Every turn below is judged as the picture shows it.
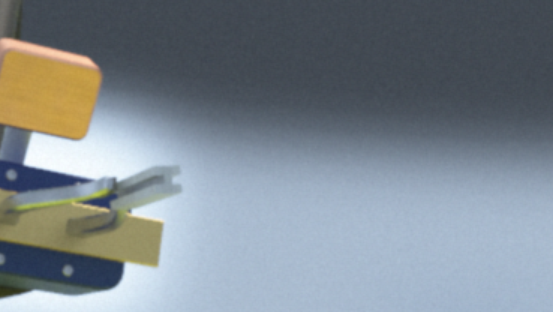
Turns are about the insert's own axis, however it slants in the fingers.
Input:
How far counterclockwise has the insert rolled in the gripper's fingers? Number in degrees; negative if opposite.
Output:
13
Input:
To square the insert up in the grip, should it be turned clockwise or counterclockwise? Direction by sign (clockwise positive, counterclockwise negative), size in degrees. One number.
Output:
13
